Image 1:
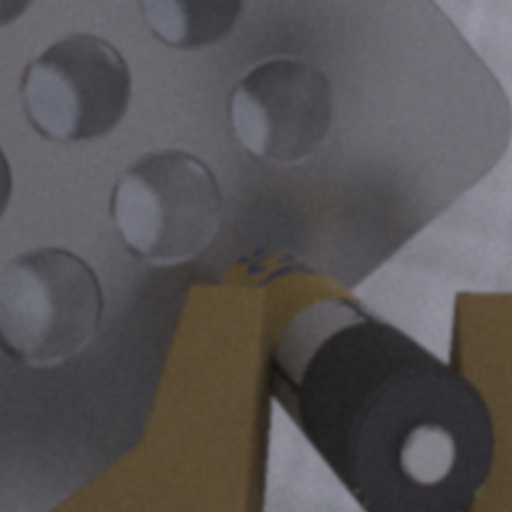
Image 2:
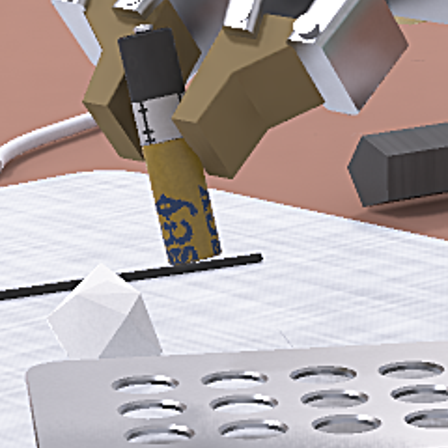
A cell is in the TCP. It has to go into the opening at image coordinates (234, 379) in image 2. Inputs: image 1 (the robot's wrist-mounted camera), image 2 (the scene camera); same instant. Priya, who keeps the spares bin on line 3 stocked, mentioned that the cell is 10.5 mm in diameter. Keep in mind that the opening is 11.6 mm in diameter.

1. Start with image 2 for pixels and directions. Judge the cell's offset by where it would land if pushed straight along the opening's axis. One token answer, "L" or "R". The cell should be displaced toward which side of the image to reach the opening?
R
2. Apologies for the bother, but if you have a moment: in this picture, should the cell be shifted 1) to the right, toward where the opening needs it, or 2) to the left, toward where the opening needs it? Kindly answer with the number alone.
1
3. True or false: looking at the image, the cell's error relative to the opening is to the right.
False
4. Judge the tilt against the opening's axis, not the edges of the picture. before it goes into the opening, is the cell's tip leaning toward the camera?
yes
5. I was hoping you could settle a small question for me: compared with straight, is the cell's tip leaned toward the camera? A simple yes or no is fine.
Yes
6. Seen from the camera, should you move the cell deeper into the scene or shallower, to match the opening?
Shallower
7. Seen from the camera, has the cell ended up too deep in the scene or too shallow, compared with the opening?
Too deep
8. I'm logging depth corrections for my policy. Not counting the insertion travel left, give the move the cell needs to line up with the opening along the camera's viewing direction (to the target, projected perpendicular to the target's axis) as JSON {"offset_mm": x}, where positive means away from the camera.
{"offset_mm": -12.0}
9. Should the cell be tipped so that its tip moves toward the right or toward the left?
Its tip should move toward the left.
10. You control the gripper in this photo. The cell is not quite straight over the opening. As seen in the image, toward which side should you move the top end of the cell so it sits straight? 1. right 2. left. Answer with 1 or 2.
1
